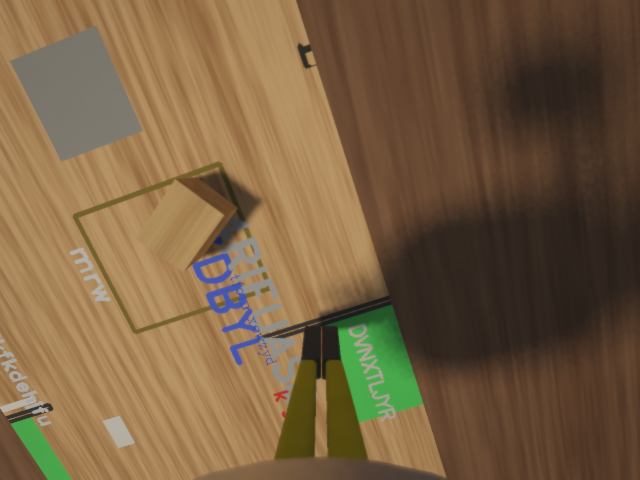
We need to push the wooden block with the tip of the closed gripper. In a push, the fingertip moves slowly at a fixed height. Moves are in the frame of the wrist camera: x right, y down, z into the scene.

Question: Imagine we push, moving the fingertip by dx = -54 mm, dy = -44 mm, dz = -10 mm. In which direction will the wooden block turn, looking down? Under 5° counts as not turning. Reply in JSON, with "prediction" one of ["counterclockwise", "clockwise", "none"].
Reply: {"prediction": "clockwise"}
